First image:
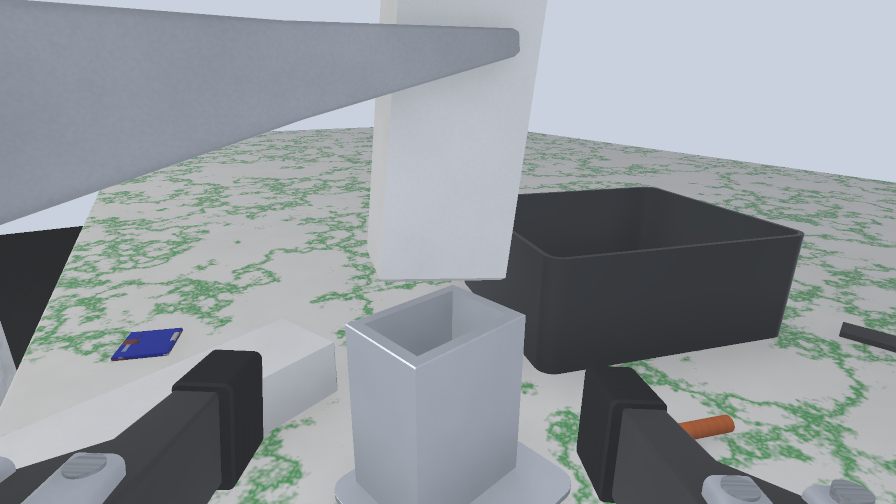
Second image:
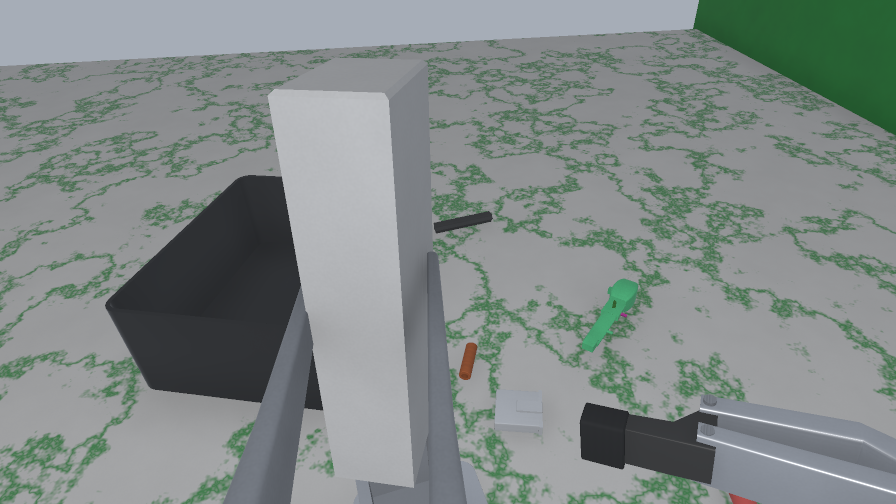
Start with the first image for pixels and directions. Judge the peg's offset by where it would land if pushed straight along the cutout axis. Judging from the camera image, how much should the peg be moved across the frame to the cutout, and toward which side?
1.3 mm toward the right
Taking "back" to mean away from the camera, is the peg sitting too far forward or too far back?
too far back
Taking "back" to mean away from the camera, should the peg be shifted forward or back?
forward
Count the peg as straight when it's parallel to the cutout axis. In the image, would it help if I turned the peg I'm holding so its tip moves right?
Yes
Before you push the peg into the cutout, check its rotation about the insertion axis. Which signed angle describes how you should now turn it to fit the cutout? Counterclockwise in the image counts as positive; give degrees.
+26.6°
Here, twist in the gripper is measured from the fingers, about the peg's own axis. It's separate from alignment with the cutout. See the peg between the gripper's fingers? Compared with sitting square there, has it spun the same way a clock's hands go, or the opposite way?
It has spun the same way as a clock's hands, by 11.8°.
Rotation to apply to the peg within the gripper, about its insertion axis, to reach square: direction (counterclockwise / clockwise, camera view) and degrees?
counterclockwise, 11.8°
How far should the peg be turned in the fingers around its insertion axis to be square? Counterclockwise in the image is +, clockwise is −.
11.8°
